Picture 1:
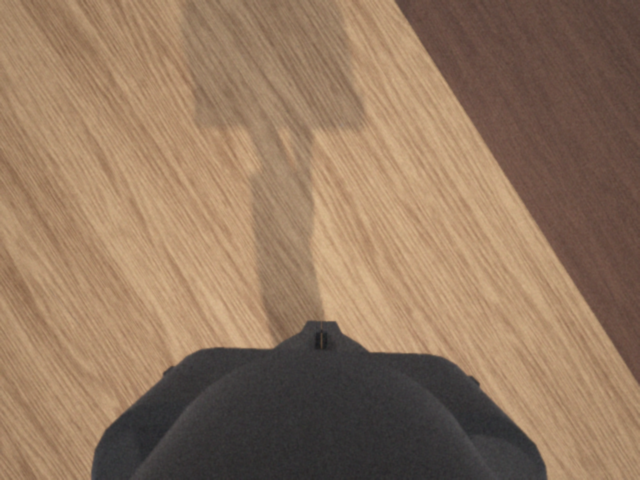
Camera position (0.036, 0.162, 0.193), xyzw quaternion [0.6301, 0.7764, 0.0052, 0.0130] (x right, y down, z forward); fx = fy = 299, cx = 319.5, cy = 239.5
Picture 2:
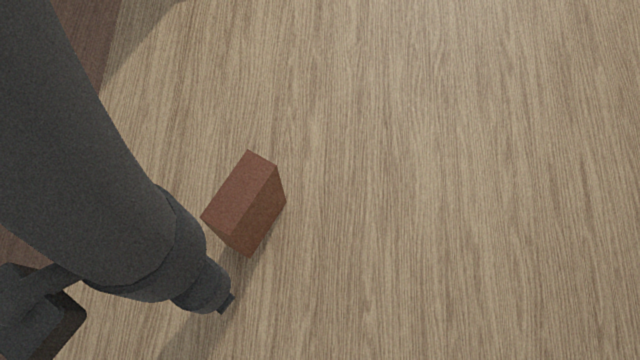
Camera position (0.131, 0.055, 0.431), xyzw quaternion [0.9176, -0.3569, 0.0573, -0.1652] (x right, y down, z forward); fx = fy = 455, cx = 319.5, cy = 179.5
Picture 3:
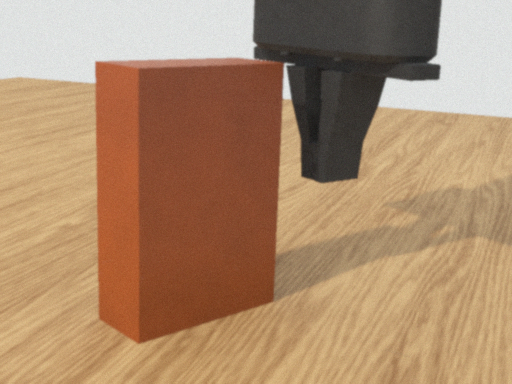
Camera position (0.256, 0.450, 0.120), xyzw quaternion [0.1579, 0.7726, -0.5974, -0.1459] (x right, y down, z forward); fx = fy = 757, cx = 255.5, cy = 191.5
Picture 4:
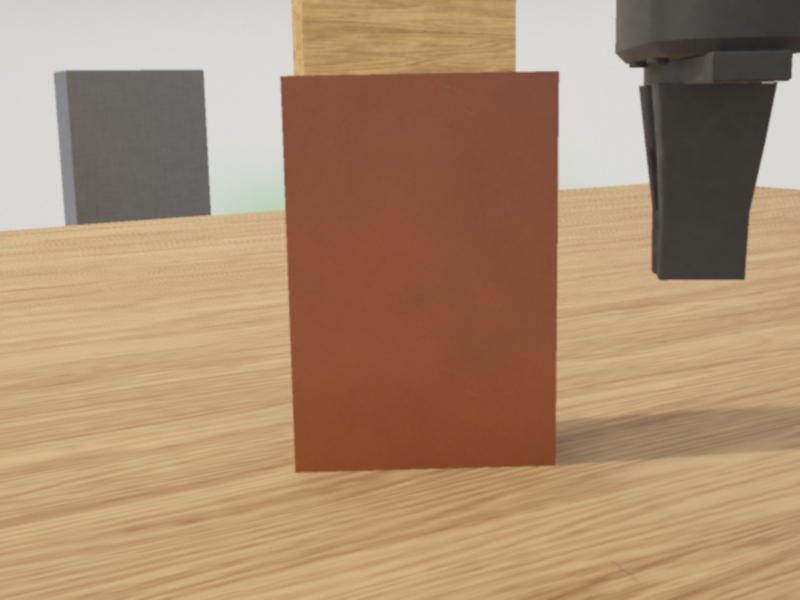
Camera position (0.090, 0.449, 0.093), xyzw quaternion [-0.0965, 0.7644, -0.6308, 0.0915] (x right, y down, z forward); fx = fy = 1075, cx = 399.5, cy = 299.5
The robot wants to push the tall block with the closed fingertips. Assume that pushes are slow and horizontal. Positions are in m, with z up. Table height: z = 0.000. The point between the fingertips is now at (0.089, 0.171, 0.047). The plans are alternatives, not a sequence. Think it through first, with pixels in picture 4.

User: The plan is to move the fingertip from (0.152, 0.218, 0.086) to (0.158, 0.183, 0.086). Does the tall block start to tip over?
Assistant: Center of mass: (420, 269)
Path: (405, 128) to (418, 124)
The push is 0.086 m up, and the edge of the base is 0.015 m past the center of mass.
Tipping takes table friction over about 0.2, and most tables have more.
Answer: Yes

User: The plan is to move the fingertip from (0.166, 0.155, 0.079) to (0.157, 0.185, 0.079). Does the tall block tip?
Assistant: Center of mass: (420, 269)
Path: (414, 146) to (419, 152)
The push is 0.079 m up, and the edge of the base is 0.014 m past the center of mass.
Tipping takes table friction over about 0.2, and most tables have more.
Answer: Yes
